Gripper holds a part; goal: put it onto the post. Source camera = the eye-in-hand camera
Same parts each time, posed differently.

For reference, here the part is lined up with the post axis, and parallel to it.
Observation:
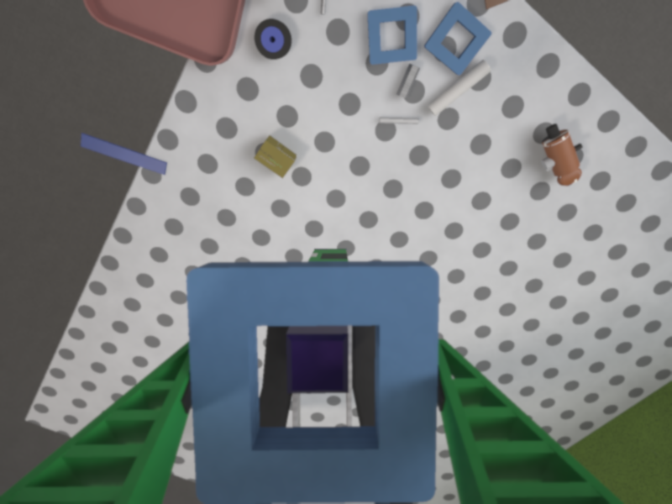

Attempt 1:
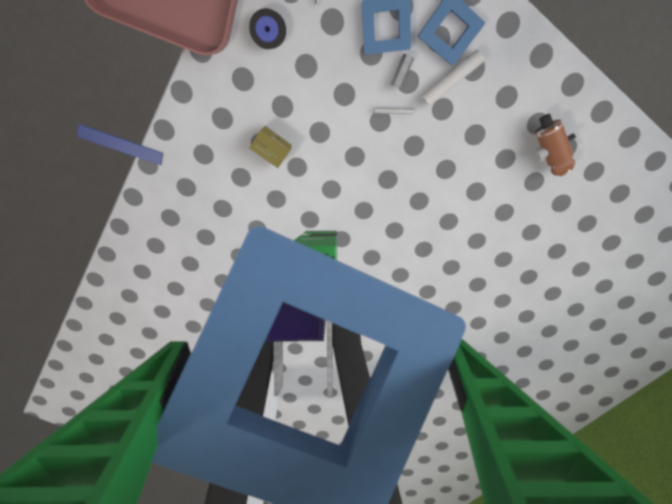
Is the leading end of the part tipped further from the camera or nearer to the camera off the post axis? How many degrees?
5.5° further
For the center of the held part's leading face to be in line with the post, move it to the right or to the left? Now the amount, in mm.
7 mm left
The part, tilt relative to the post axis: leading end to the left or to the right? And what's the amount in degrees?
7.2° left
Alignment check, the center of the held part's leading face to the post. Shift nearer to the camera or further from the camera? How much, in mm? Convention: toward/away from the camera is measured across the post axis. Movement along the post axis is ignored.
9 mm nearer
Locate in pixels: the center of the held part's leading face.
(311, 371)
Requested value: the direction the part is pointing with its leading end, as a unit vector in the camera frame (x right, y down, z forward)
[-0.15, -0.04, 0.99]
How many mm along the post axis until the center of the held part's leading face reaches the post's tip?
7 mm

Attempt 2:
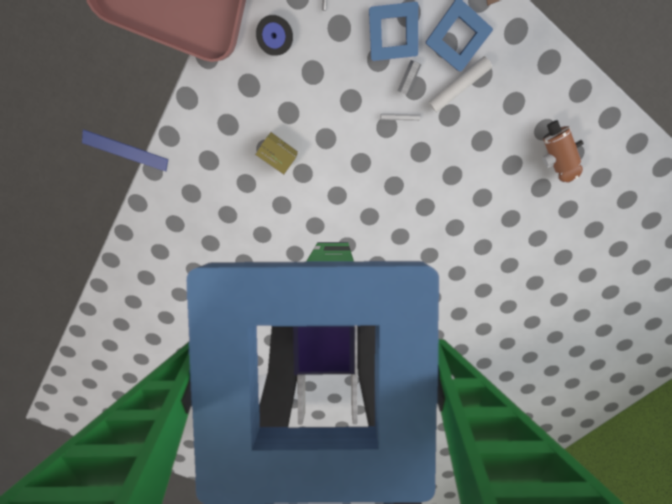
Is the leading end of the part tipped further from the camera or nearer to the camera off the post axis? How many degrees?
0.0°
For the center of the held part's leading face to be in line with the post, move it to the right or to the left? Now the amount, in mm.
1 mm right
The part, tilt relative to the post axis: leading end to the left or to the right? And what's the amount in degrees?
0.0°
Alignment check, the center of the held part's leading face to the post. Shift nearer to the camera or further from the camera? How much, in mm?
4 mm nearer
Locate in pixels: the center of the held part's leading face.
(316, 371)
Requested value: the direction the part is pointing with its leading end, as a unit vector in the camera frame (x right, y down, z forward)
[-0.01, -0.10, 1.00]
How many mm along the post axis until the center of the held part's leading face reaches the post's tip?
3 mm

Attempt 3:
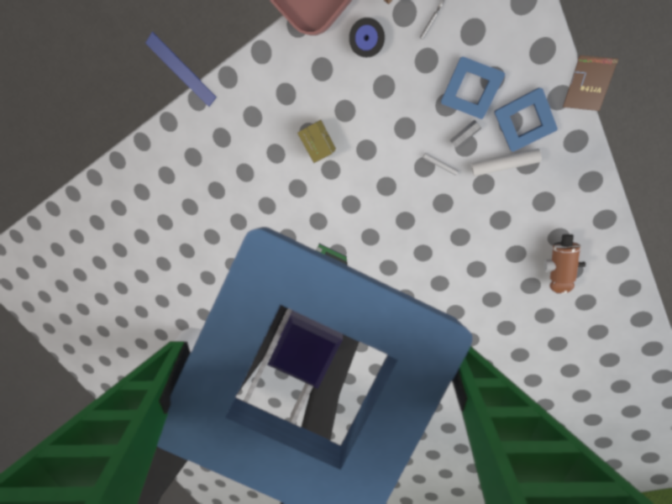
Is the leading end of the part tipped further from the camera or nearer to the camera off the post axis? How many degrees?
0.1° nearer
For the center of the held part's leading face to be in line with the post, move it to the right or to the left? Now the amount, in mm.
3 mm left
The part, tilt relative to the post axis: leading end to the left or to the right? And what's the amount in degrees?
0.4° left
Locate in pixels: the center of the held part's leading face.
(313, 371)
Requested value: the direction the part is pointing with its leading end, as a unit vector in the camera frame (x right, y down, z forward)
[0.00, -0.10, 1.00]
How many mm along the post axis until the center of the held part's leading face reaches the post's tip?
10 mm

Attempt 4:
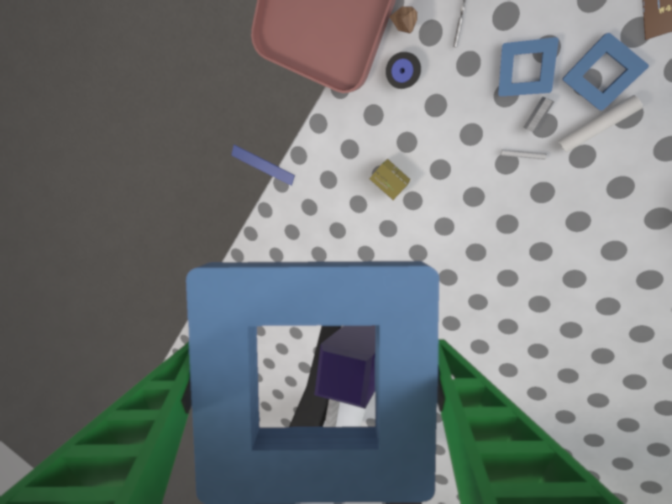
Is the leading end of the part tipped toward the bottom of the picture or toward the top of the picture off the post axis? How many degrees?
3.9° up
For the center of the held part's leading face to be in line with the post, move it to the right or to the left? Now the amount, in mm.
1 mm right
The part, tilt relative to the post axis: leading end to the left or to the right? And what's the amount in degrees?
17.9° left
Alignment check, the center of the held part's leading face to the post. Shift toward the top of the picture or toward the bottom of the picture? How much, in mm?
7 mm down
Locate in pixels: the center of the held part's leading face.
(316, 371)
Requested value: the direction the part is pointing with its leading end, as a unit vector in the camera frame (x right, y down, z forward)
[0.00, -0.10, 1.00]
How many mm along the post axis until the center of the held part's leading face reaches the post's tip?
16 mm

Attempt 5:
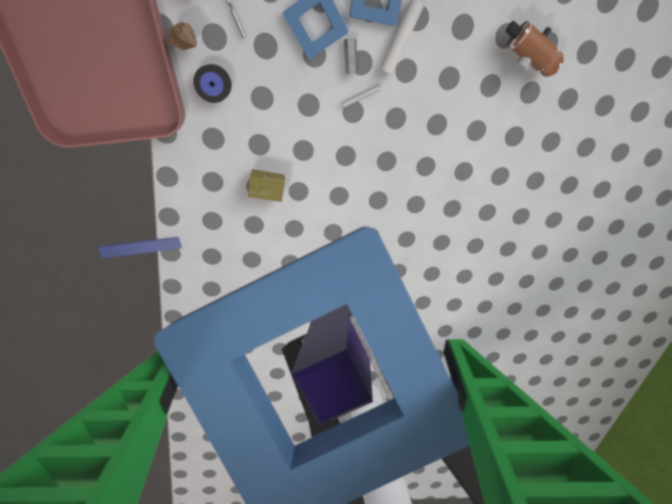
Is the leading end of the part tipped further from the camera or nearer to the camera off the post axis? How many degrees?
2.3° further
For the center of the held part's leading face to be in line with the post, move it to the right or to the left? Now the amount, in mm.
3 mm right
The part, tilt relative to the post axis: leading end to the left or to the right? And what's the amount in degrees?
2.7° left
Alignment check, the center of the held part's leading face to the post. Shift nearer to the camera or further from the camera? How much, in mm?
5 mm further
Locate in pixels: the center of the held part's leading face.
(319, 371)
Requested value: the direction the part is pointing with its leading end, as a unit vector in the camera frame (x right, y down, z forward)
[0.00, -0.10, 1.00]
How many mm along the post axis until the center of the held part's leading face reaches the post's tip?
2 mm

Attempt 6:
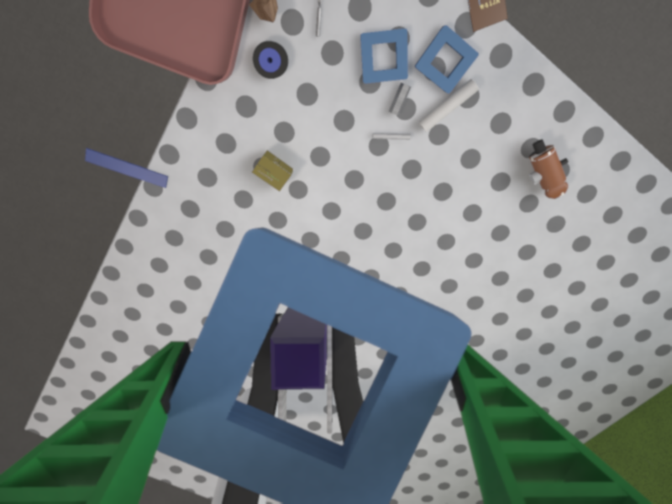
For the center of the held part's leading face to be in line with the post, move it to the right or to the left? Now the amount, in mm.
4 mm left
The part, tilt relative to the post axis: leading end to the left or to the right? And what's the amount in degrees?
1.0° left
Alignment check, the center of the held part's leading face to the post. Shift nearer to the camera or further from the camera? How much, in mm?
6 mm further
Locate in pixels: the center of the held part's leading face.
(313, 371)
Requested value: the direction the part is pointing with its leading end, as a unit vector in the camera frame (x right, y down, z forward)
[-0.02, -0.07, 1.00]
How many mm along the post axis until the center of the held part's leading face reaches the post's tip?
16 mm
